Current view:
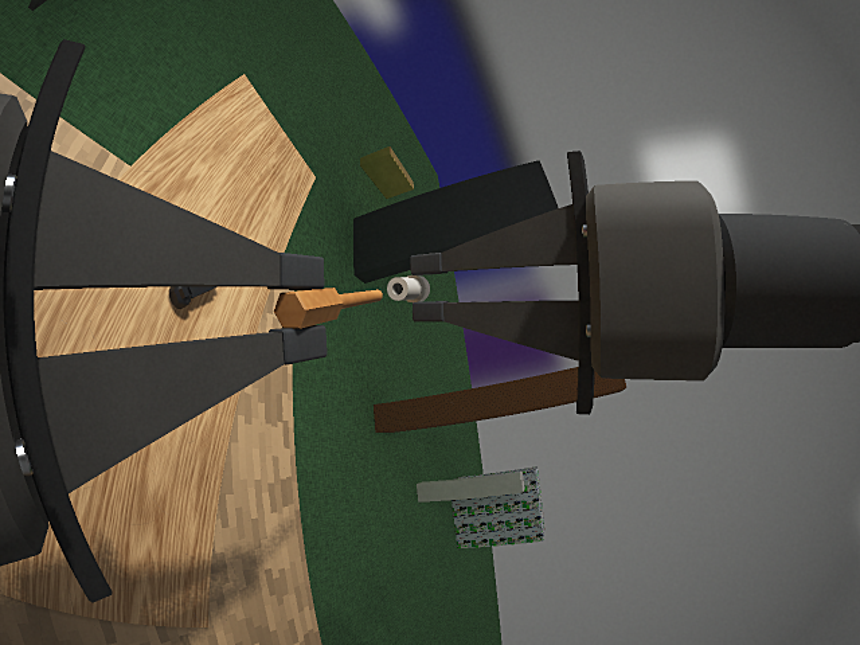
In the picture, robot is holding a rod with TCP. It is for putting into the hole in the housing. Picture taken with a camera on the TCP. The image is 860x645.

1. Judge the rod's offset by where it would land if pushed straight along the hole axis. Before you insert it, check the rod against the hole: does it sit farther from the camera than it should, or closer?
Farther

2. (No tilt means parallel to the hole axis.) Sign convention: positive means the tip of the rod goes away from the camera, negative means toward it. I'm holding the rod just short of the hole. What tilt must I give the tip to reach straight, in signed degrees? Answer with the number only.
-8

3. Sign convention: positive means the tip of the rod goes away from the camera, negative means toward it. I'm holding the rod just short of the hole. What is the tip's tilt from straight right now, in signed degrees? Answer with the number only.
8

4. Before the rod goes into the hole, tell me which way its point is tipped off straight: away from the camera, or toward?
Away

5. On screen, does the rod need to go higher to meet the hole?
Yes

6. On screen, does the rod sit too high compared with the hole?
No

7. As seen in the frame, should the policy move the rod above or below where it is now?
Above

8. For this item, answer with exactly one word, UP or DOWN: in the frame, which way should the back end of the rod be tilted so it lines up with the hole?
UP
